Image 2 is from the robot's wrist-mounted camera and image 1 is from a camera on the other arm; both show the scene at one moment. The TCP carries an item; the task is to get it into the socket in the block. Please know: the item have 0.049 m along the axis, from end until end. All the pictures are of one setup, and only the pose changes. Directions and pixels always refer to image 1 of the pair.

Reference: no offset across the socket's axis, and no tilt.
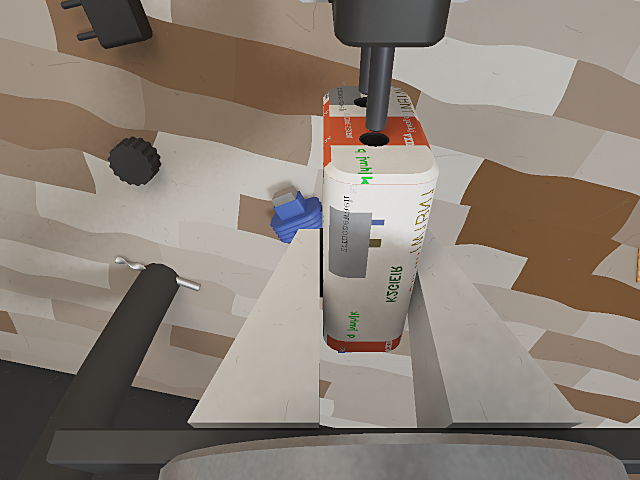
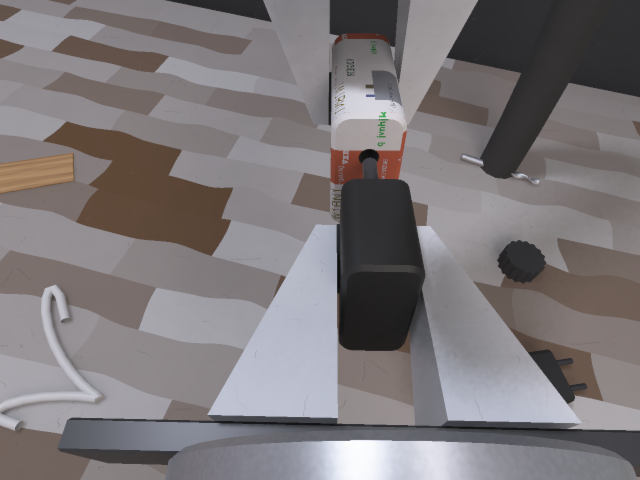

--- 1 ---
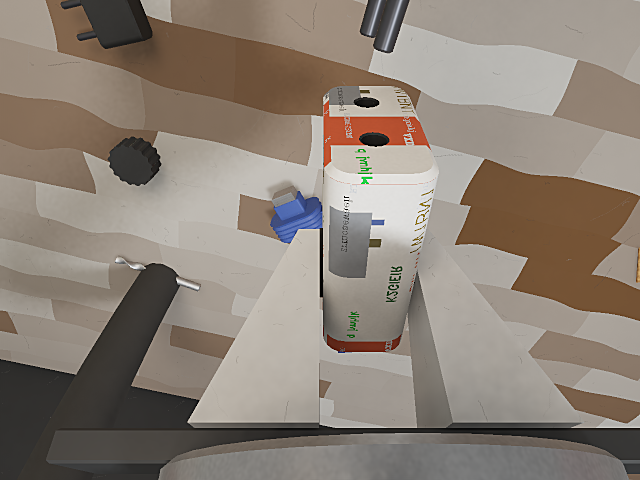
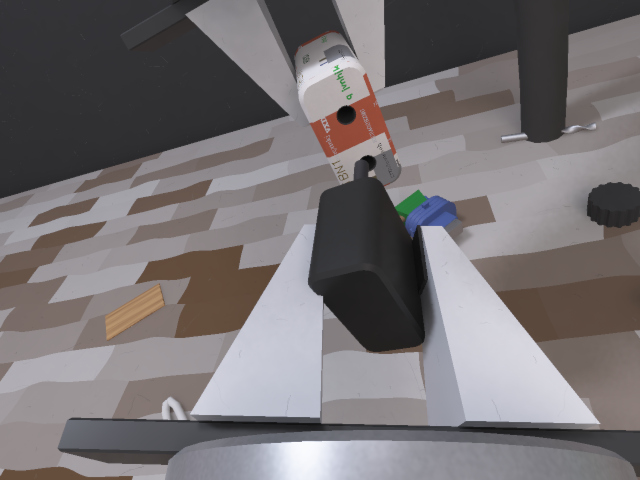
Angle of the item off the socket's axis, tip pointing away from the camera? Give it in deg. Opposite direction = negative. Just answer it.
-9
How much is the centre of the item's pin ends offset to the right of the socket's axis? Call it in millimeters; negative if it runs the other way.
-0.6
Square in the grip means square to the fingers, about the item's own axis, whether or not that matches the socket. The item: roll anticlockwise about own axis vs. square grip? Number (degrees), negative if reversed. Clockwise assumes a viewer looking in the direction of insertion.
28
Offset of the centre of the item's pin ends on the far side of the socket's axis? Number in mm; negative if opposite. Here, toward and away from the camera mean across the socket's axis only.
10.9
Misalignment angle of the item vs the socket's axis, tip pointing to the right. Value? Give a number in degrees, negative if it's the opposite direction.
-13
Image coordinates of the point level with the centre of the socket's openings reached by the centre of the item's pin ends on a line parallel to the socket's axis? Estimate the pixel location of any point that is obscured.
[369, 100]
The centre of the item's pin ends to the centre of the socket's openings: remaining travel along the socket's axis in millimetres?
13.3 mm

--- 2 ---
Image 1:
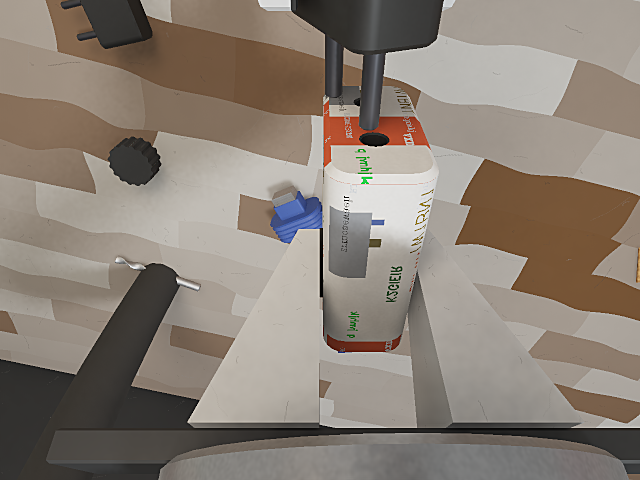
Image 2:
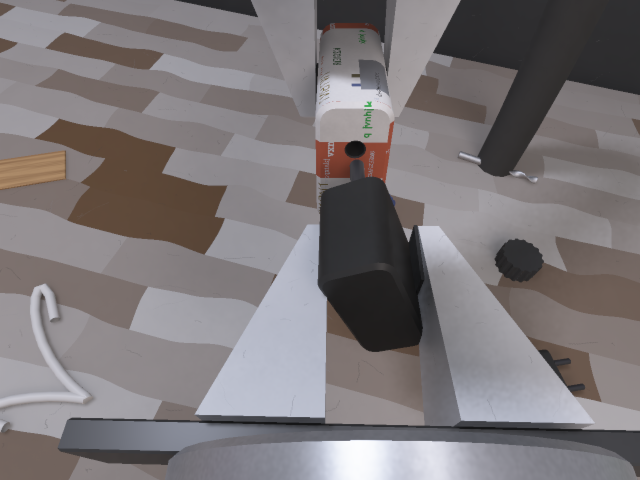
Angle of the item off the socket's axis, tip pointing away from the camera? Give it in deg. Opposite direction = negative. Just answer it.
0
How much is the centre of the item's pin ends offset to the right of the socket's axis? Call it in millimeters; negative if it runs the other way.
-4.9
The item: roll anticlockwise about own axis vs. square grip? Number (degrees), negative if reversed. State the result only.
23
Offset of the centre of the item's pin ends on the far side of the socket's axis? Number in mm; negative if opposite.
4.1
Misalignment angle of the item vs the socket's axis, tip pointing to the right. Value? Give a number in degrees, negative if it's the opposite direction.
0
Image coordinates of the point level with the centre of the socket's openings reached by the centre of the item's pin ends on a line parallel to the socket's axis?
[349, 110]
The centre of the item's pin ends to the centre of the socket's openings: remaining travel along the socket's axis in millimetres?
0.2 mm

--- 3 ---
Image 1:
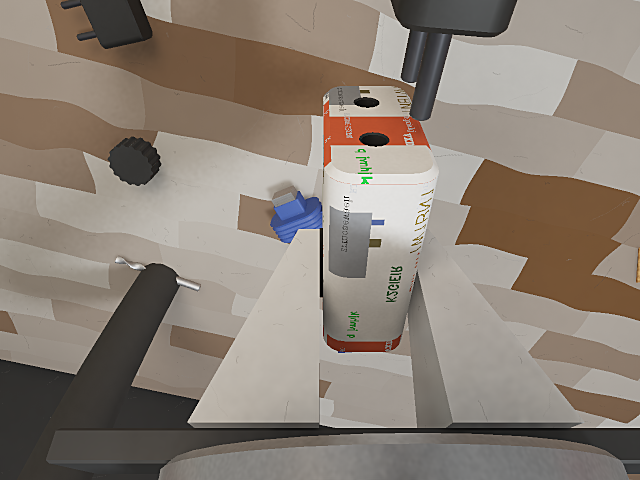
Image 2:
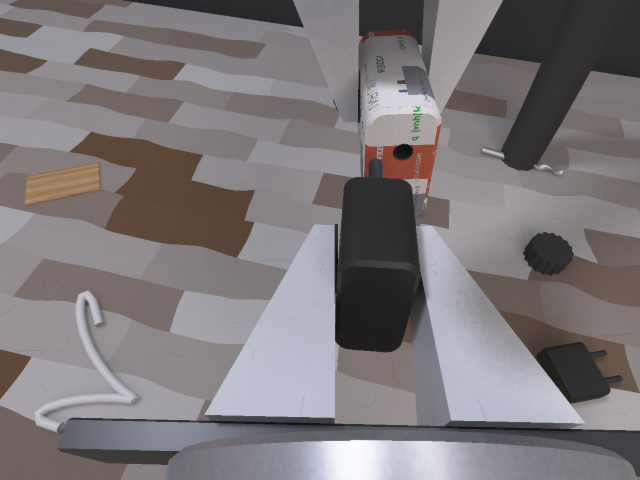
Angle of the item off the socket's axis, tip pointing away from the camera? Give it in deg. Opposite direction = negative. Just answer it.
1
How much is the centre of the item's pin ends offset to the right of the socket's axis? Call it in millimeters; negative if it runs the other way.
9.1
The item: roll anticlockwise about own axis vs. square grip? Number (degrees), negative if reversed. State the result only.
0
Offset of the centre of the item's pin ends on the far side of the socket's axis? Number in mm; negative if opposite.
2.1
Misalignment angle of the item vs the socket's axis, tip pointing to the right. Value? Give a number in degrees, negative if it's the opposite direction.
-4
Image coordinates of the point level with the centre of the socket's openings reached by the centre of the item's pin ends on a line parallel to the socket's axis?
[410, 118]
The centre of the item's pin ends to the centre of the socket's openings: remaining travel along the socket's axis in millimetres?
5.0 mm

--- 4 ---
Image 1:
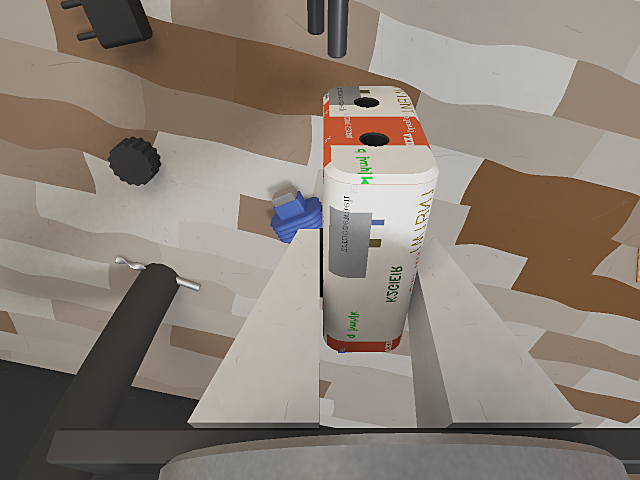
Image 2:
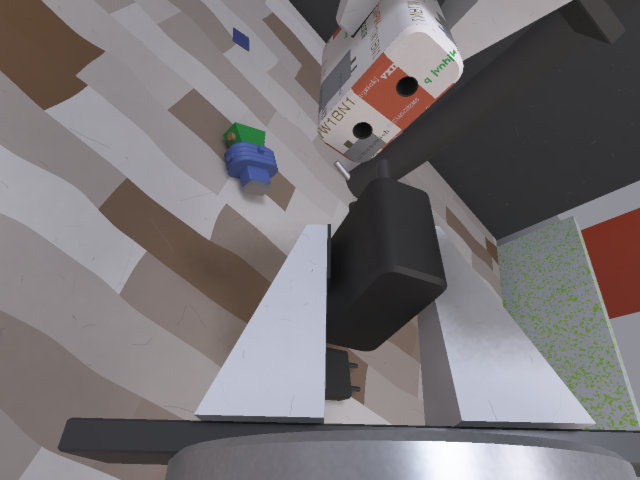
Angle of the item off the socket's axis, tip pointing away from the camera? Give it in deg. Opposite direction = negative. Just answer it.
0
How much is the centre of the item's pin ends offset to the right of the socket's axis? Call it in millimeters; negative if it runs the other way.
-11.3
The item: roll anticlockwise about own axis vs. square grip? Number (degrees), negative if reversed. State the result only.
-23
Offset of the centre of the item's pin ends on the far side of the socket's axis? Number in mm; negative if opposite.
17.7
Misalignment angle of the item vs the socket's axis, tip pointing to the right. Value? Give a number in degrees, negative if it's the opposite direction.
0
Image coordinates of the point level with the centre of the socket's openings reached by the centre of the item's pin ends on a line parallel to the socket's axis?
[325, 88]
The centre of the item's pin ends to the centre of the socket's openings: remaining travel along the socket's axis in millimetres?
11.0 mm
